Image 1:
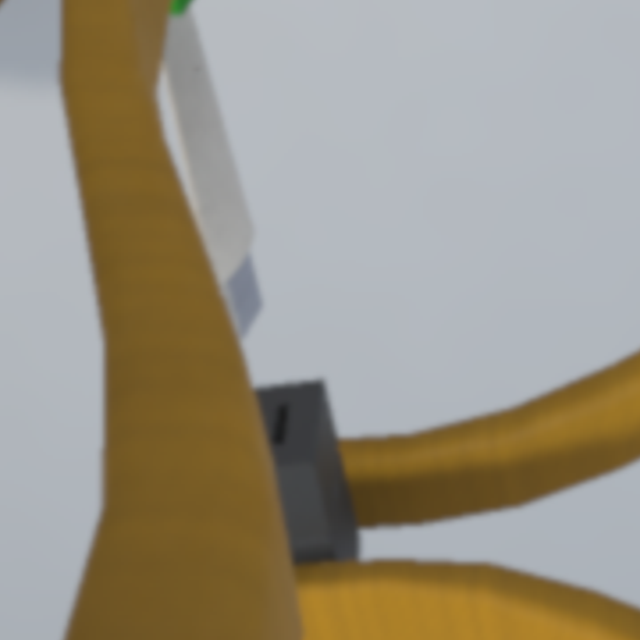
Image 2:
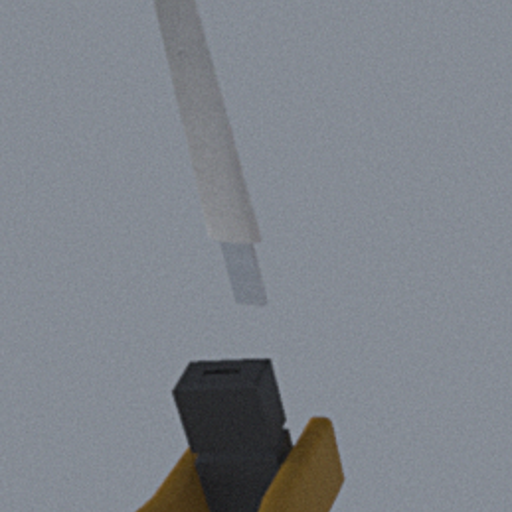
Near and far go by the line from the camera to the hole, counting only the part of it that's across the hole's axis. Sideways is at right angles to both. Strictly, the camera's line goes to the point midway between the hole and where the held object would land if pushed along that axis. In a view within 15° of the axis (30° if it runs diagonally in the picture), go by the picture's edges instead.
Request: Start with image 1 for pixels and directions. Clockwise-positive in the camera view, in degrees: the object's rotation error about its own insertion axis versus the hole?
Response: 20°

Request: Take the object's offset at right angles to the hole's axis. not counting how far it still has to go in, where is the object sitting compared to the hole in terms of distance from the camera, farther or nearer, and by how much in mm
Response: farther, 5 mm
